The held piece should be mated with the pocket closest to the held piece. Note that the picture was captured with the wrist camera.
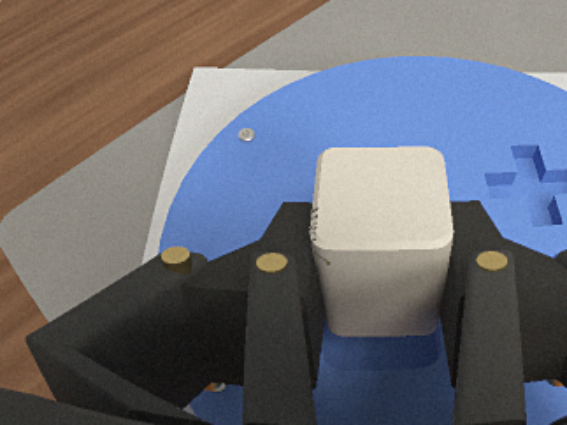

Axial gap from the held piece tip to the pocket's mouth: 9.2 mm
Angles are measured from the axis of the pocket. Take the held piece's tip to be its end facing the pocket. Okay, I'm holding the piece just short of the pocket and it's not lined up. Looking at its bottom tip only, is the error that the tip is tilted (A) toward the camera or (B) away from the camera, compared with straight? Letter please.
A
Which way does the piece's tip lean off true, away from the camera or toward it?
Toward
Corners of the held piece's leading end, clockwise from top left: (335, 252), (427, 251), (434, 332), (331, 333)
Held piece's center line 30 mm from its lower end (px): (381, 202)
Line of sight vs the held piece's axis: 29.6 deg
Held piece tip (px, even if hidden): (382, 291)
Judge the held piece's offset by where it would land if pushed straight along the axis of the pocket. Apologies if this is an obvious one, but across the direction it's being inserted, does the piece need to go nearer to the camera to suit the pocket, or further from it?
nearer
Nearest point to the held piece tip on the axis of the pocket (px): (382, 300)
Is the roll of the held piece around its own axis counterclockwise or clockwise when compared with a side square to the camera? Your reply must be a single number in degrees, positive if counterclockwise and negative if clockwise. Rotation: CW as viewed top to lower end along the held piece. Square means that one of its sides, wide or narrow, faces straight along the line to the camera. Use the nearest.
0.0
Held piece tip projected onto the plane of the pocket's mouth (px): (379, 308)
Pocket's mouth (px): (379, 316)
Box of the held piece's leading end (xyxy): [331, 251, 434, 333]
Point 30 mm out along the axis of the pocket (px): (390, 252)
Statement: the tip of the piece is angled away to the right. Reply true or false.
true
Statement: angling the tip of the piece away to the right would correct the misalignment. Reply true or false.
false
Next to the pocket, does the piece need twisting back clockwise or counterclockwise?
counterclockwise
